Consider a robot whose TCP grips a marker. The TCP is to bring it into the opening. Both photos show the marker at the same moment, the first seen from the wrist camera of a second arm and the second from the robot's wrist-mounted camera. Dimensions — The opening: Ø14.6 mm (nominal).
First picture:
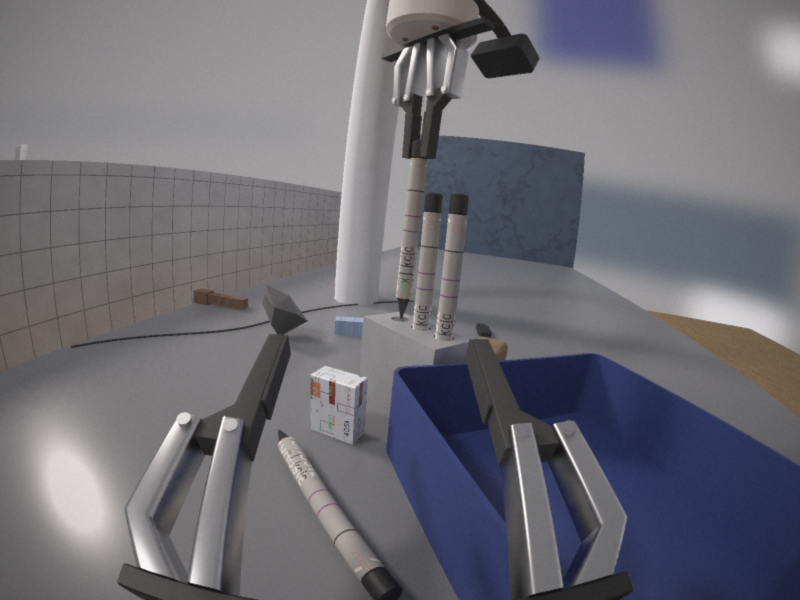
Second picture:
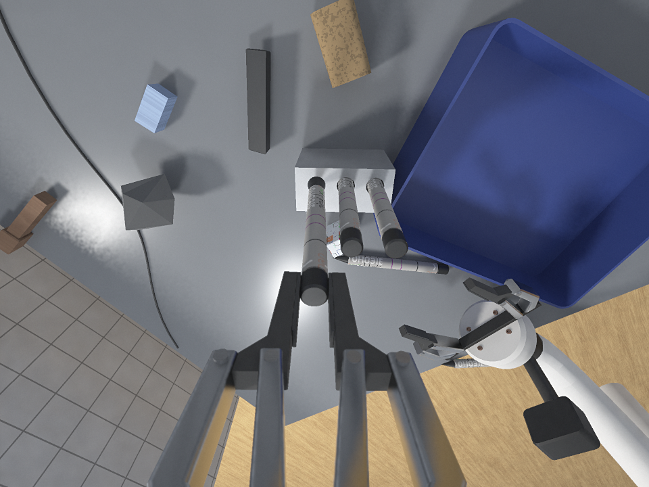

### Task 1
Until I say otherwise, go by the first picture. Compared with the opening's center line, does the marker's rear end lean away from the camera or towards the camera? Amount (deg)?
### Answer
Towards, 2°

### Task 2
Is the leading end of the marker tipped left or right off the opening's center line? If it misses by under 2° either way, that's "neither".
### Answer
neither

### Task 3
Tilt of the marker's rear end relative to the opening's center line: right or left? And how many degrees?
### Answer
Right, 1°
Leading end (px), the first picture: x=401, y=318

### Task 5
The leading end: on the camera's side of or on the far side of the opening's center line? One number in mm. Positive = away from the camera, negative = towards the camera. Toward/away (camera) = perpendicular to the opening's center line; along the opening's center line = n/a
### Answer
0
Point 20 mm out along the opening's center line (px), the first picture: x=402, y=293
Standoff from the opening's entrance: 0 mm
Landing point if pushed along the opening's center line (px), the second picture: x=316, y=184
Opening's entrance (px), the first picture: x=400, y=318
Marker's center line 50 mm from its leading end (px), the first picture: x=408, y=255
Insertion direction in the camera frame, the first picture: [-0.08, 0.97, 0.24]
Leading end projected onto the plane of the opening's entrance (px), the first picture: x=401, y=318
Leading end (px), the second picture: x=316, y=184
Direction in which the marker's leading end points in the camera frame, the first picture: [-0.10, 0.96, 0.27]
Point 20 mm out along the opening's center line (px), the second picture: x=315, y=194
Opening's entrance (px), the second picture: x=316, y=185

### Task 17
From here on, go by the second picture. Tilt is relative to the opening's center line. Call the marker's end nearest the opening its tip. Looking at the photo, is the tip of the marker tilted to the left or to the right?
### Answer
To the left.

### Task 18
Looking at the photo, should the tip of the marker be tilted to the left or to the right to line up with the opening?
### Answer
To the right.
